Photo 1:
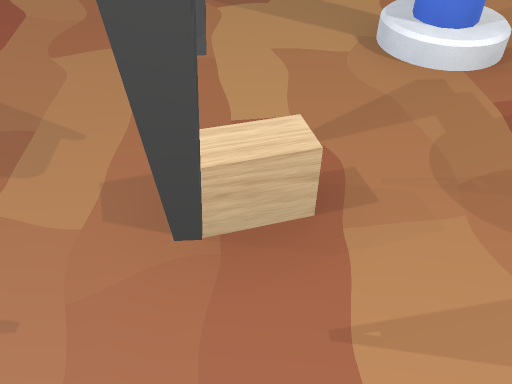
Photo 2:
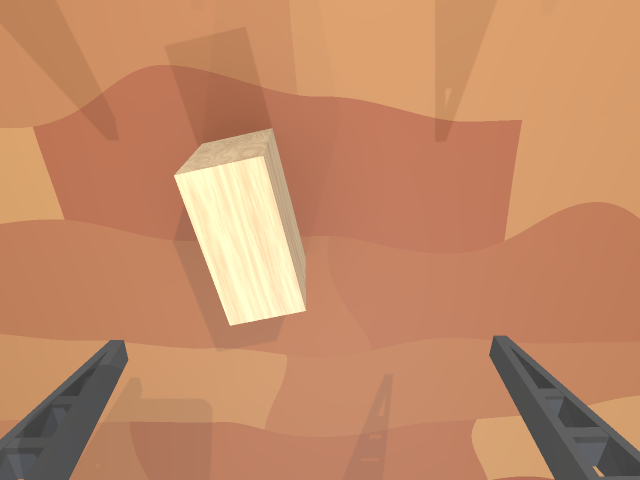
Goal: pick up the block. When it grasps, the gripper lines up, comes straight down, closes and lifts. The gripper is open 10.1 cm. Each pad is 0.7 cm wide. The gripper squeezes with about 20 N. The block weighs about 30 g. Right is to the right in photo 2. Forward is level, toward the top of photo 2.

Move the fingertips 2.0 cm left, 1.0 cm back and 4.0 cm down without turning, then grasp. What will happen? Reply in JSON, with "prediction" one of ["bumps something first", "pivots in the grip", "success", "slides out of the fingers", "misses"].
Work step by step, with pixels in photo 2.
Open fingertips: (117, 300) and (393, 298)
Their height above the table: 1.9 cm
Way in: clear.
The fingers overlap it by 1.8 cm from their tips.
They meet a corner or a slope.
That's too steep for friction to hold.
Answer: {"prediction": "slides out of the fingers"}

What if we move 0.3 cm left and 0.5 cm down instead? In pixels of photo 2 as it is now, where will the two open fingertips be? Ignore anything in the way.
(122, 339) and (473, 335)

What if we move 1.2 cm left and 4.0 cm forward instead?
(42, 213) and (472, 212)

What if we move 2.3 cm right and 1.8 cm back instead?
(217, 397) and (556, 392)

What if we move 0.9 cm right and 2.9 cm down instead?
(184, 292) and (483, 289)

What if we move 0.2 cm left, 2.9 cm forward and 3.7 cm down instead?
(146, 202) and (457, 202)

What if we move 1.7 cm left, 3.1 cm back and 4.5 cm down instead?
(138, 337) and (392, 334)
